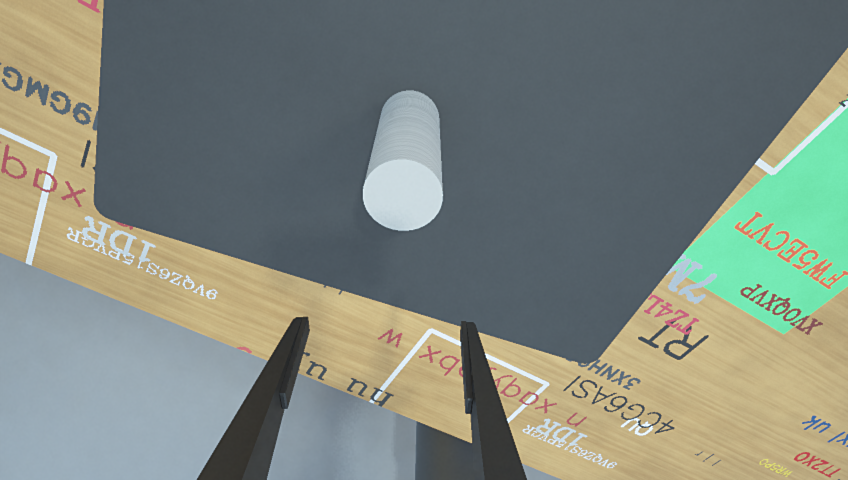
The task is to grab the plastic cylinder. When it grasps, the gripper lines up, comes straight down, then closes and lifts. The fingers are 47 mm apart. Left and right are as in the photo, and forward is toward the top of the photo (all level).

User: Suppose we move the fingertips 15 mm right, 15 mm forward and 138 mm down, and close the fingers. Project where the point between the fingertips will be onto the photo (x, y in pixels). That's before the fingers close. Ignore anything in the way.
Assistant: [431, 124]

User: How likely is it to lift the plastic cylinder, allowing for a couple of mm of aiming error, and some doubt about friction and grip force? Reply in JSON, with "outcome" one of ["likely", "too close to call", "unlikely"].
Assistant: {"outcome": "unlikely"}

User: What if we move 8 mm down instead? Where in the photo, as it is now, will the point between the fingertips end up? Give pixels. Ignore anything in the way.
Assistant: [386, 308]
